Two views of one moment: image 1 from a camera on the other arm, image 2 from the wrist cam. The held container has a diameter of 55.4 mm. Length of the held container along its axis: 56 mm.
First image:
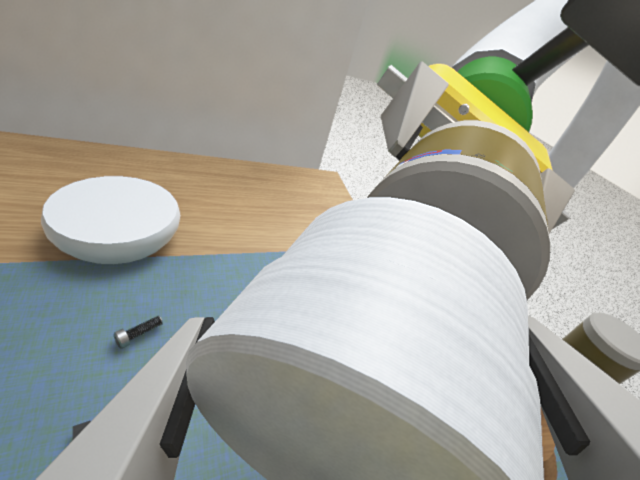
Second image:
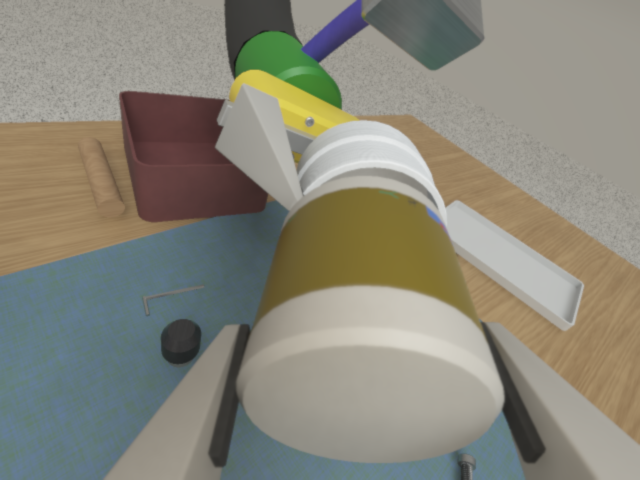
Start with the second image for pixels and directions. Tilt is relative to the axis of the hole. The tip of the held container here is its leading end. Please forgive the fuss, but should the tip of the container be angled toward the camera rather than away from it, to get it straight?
No
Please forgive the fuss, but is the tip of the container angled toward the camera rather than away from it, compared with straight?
Yes
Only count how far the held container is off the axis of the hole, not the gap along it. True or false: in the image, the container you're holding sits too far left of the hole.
True
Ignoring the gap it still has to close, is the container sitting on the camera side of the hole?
Yes
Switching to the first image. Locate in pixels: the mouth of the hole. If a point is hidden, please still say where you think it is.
(396,296)
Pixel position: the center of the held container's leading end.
(439,253)
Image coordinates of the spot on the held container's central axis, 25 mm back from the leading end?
(452,217)
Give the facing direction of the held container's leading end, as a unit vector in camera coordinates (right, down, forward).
[-0.44, 0.46, -0.77]
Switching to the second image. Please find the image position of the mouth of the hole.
(367,234)
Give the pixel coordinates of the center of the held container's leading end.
(362,245)
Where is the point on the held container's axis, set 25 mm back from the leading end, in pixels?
(363,302)
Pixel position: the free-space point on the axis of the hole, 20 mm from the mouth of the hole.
(373,266)
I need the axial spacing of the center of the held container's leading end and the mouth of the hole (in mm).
18.1 mm
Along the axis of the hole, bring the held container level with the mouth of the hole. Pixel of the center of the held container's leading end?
(357,217)
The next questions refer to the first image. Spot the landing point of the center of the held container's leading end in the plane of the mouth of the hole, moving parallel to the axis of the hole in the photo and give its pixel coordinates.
(427,294)
